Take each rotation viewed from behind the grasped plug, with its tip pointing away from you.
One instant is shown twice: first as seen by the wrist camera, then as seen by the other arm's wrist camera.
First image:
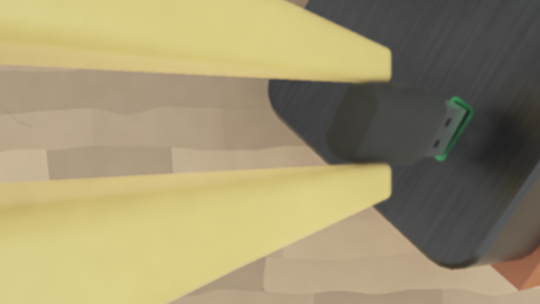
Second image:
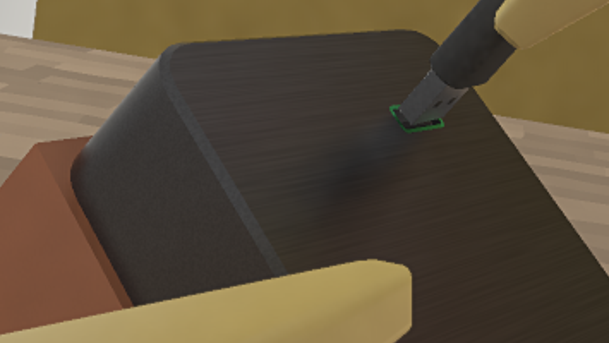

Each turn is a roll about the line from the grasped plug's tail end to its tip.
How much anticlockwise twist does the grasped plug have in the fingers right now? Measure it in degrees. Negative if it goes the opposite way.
-30
